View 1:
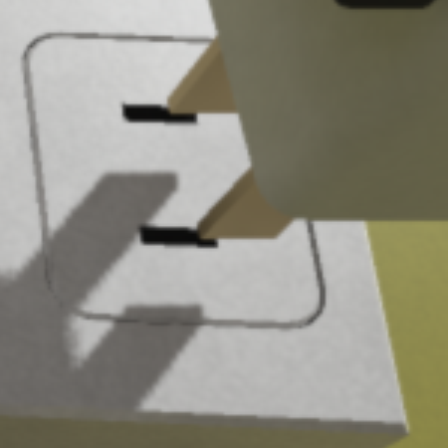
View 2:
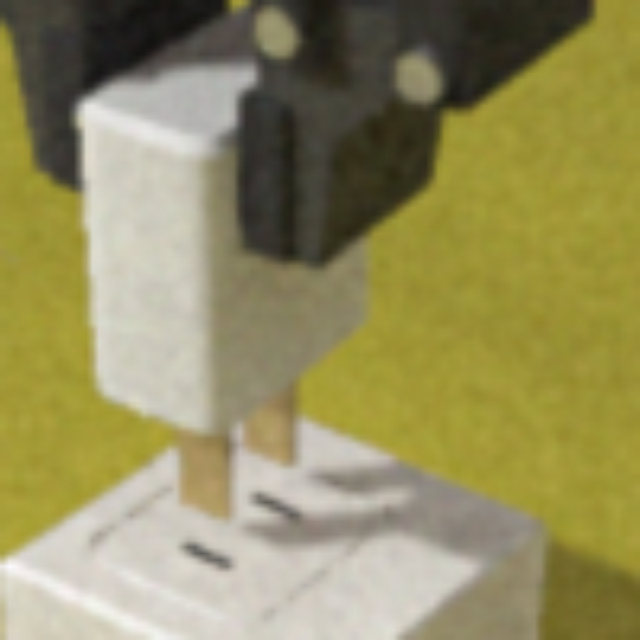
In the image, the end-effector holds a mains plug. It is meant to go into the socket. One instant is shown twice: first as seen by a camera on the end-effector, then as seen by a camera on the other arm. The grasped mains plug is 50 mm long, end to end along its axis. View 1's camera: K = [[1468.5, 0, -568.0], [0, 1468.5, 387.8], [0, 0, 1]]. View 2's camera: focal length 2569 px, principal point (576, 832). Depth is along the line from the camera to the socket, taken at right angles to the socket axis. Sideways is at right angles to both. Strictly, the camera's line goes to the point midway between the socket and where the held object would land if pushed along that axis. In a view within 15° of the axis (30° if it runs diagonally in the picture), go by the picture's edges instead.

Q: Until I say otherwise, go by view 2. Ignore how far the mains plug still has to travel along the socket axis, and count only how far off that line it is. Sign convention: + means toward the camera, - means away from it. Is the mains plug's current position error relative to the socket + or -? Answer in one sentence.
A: The error is -.
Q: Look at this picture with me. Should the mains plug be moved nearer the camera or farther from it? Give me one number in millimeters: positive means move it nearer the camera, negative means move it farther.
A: +3 mm
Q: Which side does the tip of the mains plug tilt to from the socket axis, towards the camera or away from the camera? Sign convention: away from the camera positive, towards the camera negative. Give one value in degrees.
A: 1.1
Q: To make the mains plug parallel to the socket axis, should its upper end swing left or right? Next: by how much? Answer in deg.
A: right, 1.3 degrees
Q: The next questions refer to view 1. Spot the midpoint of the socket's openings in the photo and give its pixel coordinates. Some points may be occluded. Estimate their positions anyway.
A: (168, 174)
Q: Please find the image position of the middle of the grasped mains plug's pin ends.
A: (217, 169)
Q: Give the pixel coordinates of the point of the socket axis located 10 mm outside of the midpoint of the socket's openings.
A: (223, 113)
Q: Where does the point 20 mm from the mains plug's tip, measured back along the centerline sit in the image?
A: (348, 25)
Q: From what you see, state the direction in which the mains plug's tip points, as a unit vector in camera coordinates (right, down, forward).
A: [0.00, 0.40, 0.92]
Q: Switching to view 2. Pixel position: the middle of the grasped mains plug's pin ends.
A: (239, 485)
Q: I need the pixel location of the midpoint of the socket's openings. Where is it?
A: (243, 530)
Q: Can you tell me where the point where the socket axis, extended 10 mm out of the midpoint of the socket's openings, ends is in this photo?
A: (243, 455)
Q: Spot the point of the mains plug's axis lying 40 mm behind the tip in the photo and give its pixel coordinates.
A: (232, 158)
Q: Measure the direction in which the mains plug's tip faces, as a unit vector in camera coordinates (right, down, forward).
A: [-0.07, 0.74, 0.67]
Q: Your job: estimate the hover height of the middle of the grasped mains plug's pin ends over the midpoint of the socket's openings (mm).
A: 4 mm
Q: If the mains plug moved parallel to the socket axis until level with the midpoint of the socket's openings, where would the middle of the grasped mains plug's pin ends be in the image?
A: (239, 517)
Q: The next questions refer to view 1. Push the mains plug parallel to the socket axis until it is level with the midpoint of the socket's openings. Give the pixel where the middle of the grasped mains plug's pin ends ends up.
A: (194, 194)
